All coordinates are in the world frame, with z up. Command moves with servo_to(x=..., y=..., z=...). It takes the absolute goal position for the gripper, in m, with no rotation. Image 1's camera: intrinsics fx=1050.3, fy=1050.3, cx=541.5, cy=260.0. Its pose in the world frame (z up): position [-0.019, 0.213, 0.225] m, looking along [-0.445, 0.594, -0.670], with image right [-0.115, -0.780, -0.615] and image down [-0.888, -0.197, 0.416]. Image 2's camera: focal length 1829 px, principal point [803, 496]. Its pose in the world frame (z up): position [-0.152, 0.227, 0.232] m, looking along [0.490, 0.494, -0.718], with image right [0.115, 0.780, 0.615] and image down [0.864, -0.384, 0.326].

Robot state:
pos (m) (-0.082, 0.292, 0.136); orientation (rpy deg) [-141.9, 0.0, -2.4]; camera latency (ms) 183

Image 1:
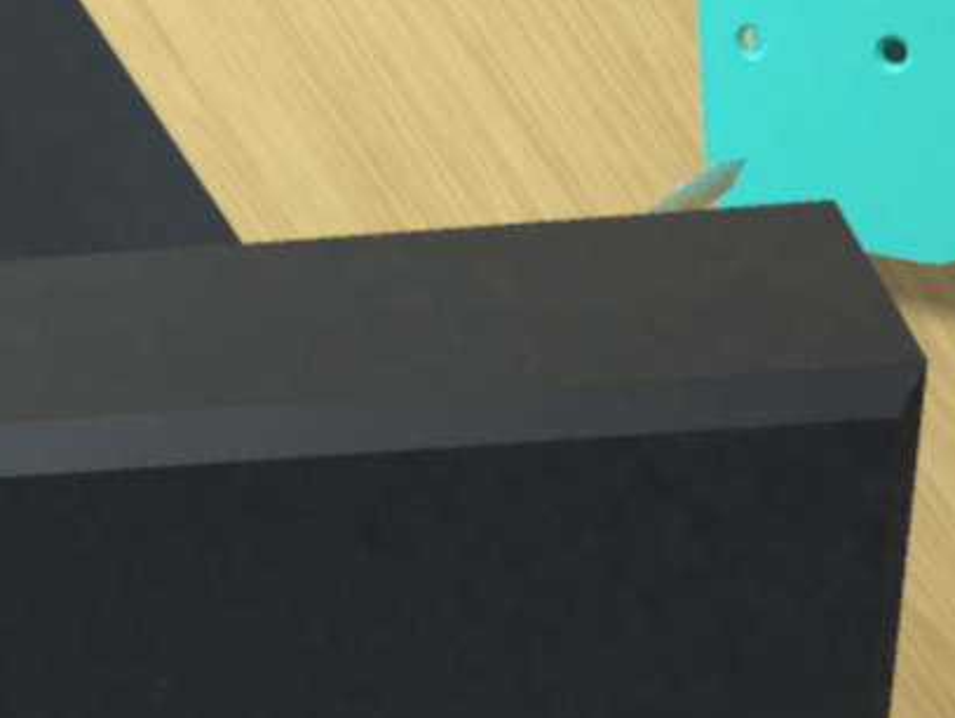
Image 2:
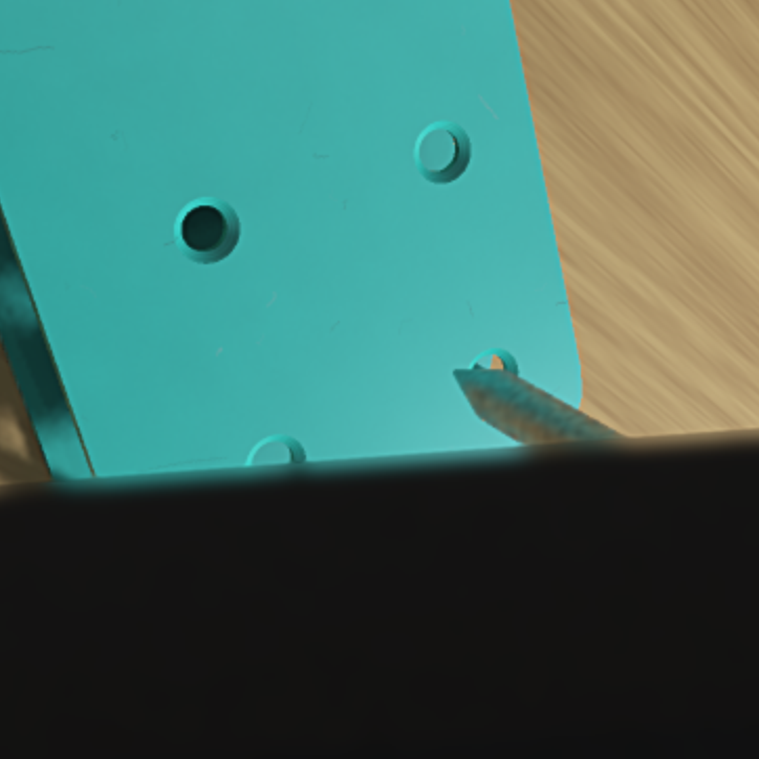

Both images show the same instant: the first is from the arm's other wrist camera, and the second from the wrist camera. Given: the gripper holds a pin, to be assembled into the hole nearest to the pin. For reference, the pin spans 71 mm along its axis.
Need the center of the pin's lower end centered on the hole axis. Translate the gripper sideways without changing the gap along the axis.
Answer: servo_to(x=-0.082, y=0.292, z=0.136)
